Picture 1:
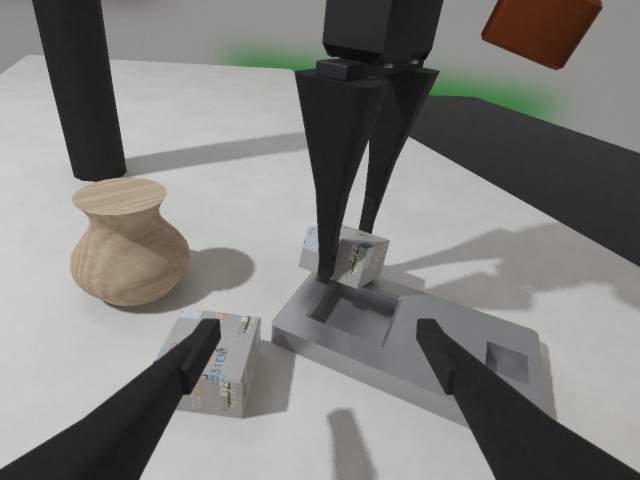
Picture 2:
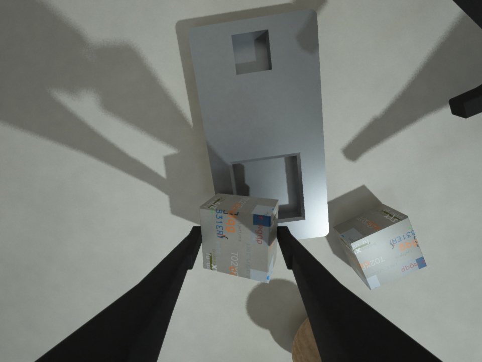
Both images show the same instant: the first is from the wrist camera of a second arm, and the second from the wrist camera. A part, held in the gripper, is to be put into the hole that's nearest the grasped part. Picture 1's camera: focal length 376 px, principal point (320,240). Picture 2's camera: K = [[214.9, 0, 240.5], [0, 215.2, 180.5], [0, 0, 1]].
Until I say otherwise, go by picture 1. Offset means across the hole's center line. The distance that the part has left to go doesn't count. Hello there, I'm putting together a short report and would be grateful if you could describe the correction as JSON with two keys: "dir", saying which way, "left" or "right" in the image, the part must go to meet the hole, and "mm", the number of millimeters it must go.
{"dir": "right", "mm": 14}

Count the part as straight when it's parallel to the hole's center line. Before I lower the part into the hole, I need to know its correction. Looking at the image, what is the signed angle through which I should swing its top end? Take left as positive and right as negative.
4°

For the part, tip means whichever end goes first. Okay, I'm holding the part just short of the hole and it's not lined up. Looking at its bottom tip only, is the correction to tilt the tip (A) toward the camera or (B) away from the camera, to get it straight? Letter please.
B

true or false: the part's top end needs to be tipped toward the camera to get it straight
true

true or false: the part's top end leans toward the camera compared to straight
false

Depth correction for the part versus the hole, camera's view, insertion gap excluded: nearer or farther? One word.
nearer
